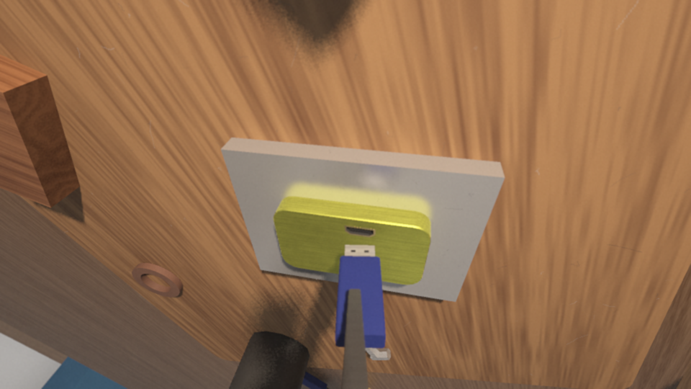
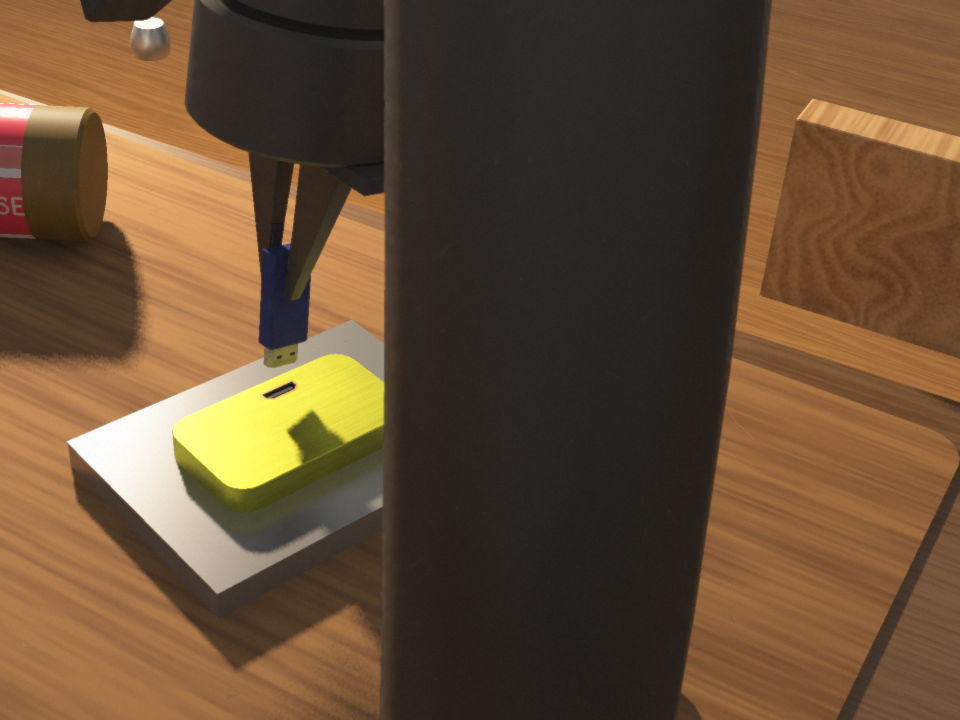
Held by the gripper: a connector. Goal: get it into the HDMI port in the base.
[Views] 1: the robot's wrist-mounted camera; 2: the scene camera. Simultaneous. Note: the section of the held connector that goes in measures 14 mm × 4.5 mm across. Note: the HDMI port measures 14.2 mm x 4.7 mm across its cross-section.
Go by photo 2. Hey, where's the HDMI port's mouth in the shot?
(280, 391)
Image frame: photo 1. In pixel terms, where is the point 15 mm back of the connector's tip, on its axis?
(359, 272)
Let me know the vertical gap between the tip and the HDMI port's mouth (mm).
12
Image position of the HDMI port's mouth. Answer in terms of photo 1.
(359, 231)
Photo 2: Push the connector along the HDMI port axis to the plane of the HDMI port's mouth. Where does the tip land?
(282, 387)
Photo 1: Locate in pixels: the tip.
(359, 248)
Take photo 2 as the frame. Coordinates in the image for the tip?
(281, 363)
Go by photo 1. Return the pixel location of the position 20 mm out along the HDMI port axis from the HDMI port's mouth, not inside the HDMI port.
(352, 262)
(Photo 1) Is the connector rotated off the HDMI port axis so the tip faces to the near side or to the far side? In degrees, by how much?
7.9° to the far side
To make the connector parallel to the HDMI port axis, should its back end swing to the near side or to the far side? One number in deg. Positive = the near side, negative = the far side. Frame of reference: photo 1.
-7.9
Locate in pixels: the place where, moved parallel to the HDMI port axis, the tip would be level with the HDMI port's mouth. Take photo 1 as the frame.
(363, 230)
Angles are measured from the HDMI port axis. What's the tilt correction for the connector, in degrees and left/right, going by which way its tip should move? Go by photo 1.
8.5° right
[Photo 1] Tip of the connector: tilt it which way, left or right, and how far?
8.5° to the right
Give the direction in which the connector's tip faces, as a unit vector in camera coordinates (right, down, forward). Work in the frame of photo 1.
[0.03, -0.56, 0.83]
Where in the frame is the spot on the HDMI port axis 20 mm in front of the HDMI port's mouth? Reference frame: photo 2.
(279, 349)
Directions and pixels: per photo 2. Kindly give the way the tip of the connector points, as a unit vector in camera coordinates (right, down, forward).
[-0.10, 0.90, 0.42]
